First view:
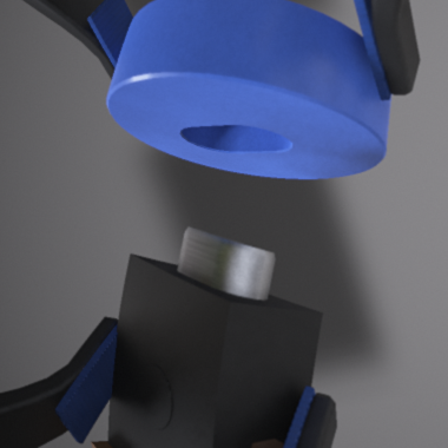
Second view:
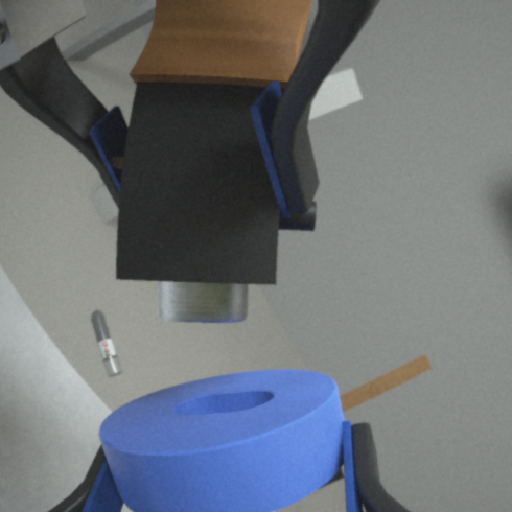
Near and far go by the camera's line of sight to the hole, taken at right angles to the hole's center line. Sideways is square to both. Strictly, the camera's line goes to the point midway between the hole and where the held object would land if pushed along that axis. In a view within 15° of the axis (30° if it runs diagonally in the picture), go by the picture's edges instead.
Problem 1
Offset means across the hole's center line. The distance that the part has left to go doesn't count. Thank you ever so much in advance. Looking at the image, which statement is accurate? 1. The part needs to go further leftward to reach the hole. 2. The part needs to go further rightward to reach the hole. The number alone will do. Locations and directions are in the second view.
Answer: 2
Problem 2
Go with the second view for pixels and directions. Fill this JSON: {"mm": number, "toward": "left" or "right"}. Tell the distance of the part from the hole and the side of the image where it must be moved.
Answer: {"mm": 0.9, "toward": "right"}
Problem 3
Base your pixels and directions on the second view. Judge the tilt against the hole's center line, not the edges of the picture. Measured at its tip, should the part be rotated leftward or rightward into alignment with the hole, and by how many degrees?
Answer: Rightward, 9.0°
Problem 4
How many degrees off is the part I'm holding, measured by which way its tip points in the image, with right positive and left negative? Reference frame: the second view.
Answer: -9.0°
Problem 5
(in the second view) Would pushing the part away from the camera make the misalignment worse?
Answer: Yes
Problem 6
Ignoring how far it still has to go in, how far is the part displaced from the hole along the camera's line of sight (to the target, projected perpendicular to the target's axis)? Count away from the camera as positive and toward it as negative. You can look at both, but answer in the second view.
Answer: +1.8 mm
